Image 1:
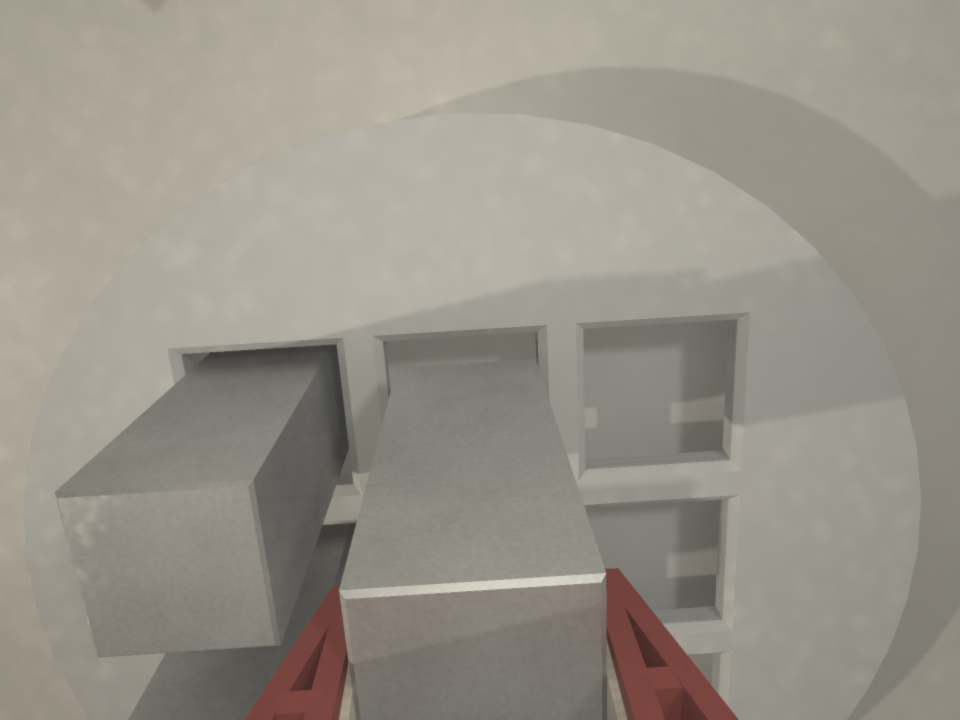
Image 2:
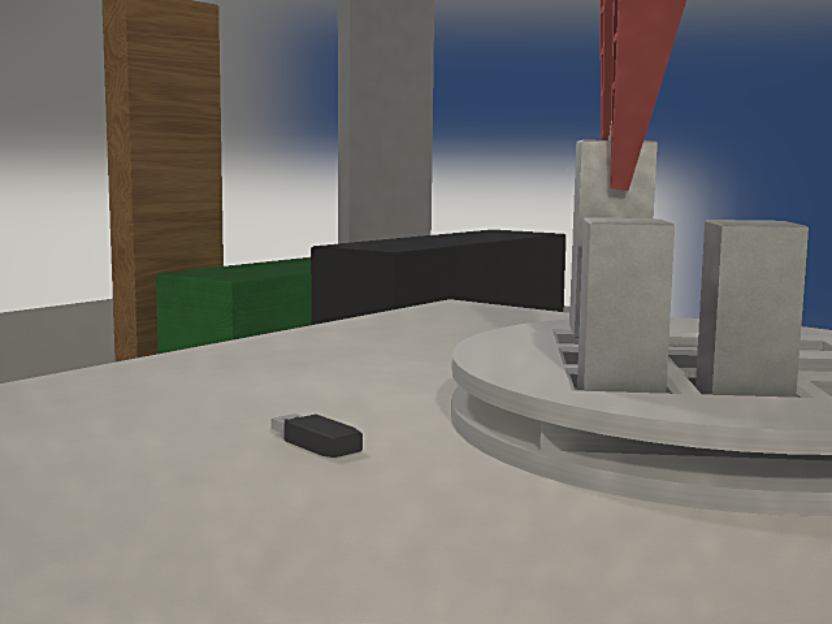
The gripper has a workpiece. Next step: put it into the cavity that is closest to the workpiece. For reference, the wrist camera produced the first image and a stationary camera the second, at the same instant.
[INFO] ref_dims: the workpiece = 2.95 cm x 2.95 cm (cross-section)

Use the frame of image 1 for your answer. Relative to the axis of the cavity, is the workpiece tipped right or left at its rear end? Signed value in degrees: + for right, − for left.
0

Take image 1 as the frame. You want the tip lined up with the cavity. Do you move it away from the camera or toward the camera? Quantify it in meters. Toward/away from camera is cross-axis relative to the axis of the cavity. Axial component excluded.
0.000 m

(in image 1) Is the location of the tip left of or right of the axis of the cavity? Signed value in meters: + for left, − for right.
-0.001
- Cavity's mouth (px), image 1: (465, 411)
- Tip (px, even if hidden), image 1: (470, 426)
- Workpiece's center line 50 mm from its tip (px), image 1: (475, 551)
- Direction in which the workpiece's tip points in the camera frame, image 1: [-0.03, -0.30, 0.95]
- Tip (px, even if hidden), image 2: (606, 332)
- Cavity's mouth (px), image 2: (607, 356)
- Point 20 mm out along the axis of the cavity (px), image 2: (609, 309)
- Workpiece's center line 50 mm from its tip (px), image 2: (612, 214)
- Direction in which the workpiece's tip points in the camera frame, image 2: [-0.01, 0.99, 0.15]
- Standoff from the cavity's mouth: 0.010 m
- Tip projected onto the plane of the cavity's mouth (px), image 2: (605, 355)
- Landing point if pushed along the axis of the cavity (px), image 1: (469, 409)

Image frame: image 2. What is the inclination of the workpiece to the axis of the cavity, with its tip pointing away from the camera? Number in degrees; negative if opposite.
0
